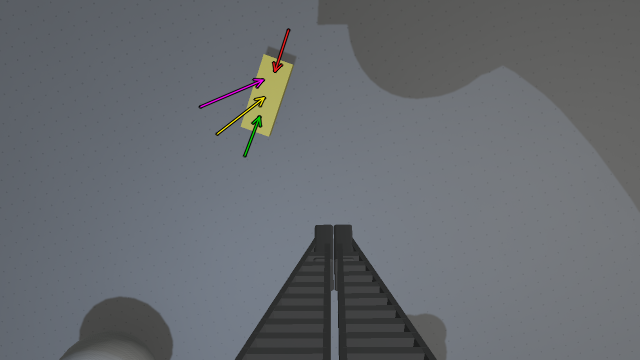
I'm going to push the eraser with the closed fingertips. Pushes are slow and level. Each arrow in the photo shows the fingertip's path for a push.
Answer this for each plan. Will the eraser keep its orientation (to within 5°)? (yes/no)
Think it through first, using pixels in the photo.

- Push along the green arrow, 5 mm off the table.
Center of mass: (267, 95)
Path: (244, 155) to (259, 117)
The line of the push goes through the center of mass.
That leaves almost no lever to turn it.
Answer: yes
